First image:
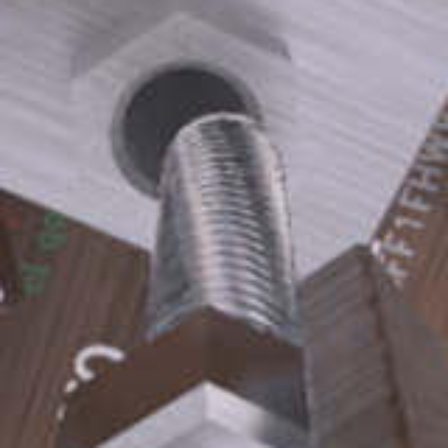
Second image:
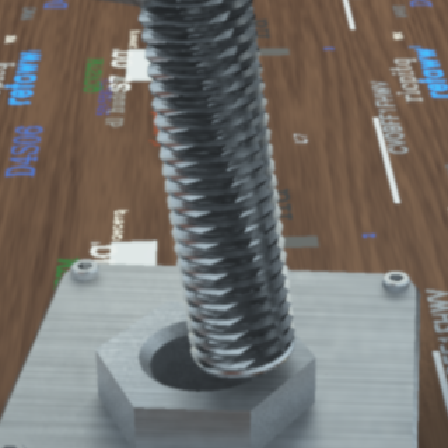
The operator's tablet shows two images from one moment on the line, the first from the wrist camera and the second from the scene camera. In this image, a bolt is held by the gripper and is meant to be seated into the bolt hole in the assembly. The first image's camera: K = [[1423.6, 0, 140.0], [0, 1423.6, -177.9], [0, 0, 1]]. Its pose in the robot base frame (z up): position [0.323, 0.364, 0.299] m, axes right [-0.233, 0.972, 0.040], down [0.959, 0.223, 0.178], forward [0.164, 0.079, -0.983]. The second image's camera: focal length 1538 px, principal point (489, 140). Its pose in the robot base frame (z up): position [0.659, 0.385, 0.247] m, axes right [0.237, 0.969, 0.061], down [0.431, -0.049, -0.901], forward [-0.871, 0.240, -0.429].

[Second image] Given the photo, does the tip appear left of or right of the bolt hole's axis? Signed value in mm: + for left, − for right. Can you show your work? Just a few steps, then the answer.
Tip at (244, 350), bolt hole at (206, 353)
Gap along the axis ≈ 2.2 mm
Pushed straight in, it lands at (244, 360)
Its miss has a component of 38.7 px right
Scale that way ≈ 5.32 px/mm
Offset = 38.7 / 5.32 = 7.3 mm
Final answer: -7.3
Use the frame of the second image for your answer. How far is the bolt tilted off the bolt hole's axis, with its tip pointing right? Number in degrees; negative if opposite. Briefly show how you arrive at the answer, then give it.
Tip at (244, 350)
50 mm back along its center line: (210, 112)
If it were straight, that would be at (242, 111)
The difference has a component of 31.8 px left
At about 5.78 px/mm, that's 31.8 / 5.78 = 5.5 mm
Its tail end leans asin(5.5 / 50) = 6° that way, so its tip points right
Final answer: 6
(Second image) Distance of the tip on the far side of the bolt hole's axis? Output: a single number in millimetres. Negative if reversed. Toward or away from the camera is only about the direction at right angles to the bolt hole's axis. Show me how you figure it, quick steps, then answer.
The second image: tip at (244, 350), bolt hole at (206, 353)
The first image: tip at (225, 168), bolt hole at (187, 134)
Let g be the gap along the axis, d the offset away from the second image's camera, and s the offset to the right in the second image
s ≈ 7.3 mm
In the second image it looks 0.2 mm out along the axis: 0.83 g + 0.55 d - 0.01 s = 0.2
In the first image it looks 6.4 mm out along the axis: 0.39 g - 0.81 d + 0.43 s = 6.4
Solving: g = 2.3 mm, d = -2.9 mm
Final answer: -2.9
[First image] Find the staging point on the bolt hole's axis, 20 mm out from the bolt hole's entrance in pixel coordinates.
(196, 187)
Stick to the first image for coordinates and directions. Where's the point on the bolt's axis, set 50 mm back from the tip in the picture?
(223, 317)
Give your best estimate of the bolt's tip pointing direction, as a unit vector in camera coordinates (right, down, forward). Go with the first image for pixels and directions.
[0.06, -0.14, 0.99]
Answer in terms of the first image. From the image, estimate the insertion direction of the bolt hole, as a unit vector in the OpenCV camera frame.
[-0.04, -0.18, 0.98]
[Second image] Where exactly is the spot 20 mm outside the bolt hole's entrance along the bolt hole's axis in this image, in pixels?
(204, 262)
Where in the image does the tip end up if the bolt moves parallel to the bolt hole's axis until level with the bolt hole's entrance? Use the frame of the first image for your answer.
(223, 162)
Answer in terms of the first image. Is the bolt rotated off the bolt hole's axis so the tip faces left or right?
Right
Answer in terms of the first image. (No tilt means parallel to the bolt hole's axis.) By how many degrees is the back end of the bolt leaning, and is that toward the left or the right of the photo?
5°, toward the left.
